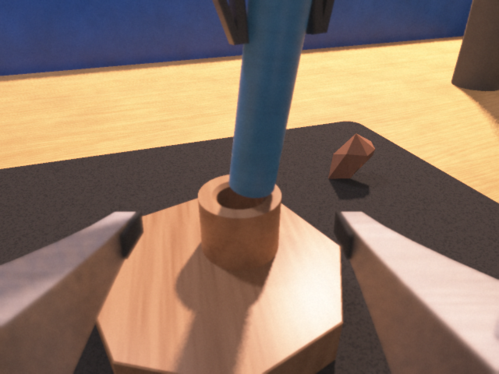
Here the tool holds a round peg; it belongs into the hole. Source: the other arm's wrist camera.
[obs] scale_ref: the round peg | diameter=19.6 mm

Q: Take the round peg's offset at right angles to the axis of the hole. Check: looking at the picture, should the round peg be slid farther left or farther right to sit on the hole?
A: Farther left
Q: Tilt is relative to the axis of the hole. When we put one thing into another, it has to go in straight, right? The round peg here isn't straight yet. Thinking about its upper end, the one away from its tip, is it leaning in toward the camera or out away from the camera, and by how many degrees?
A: In toward the camera, 4.8 degrees.
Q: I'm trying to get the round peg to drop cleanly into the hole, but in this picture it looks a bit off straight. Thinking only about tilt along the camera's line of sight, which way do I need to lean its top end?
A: Away from the camera
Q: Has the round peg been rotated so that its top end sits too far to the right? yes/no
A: yes
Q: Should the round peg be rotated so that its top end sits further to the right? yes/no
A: no
